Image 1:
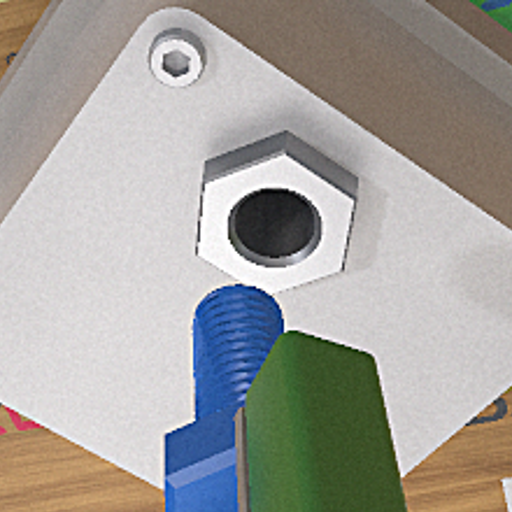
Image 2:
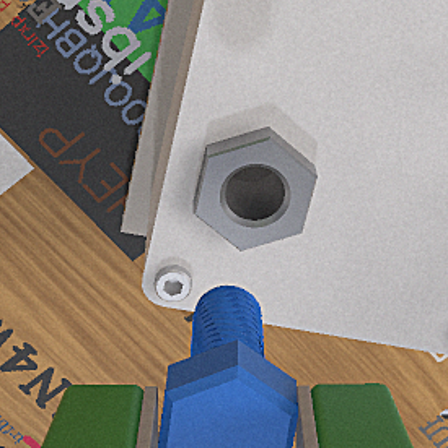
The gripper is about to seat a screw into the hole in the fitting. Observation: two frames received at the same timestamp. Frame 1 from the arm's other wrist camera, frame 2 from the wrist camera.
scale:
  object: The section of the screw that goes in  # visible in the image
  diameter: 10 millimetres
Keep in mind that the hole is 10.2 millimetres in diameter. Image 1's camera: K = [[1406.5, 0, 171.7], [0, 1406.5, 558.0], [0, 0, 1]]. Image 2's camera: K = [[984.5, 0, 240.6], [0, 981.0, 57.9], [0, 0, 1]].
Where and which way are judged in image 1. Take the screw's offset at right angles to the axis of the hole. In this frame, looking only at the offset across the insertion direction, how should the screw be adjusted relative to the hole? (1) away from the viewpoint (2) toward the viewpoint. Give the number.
1
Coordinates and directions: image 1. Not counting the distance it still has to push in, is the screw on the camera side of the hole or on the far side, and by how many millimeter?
On the camera side, 6.9 mm.
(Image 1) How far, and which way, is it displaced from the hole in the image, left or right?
3.3 mm left
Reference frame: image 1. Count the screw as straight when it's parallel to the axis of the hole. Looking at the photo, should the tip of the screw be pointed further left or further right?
It should be pointed further right.
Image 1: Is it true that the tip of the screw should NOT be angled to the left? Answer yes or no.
yes
